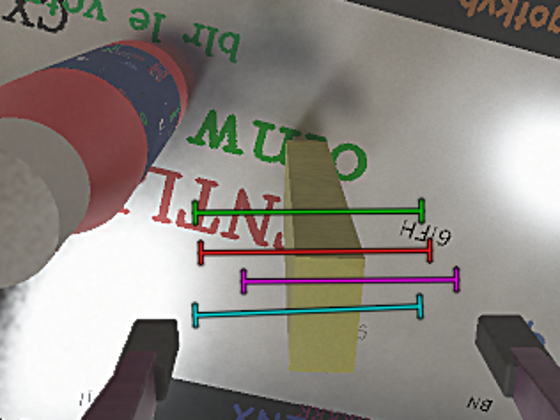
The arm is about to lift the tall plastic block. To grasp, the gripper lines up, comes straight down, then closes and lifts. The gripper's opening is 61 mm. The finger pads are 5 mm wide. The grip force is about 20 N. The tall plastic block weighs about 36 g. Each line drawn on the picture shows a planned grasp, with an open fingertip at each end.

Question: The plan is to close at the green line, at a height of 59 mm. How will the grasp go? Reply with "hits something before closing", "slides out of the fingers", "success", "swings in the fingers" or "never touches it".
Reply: success
